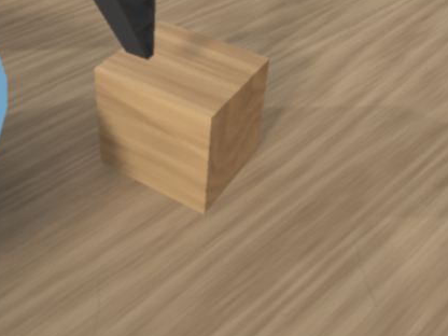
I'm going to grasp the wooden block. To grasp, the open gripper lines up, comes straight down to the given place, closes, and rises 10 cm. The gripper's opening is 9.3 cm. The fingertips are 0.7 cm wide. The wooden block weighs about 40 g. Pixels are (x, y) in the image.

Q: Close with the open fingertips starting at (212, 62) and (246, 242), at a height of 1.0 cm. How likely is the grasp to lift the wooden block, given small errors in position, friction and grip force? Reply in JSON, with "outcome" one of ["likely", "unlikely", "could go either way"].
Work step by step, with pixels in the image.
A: Way in: clear.
The fingers overlap it by 3.1 cm from their tips.
They meet a corner or a slope.
That's too steep for friction to hold.
Answer: {"outcome": "unlikely"}
